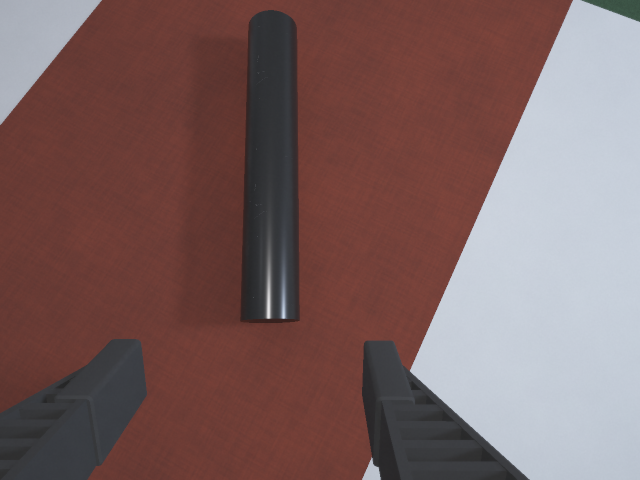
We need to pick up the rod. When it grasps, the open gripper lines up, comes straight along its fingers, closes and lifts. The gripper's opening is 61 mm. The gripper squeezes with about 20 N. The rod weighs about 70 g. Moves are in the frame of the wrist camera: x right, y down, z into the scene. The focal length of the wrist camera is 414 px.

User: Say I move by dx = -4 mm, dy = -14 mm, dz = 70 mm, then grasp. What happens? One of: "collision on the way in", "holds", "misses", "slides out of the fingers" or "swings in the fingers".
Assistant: holds
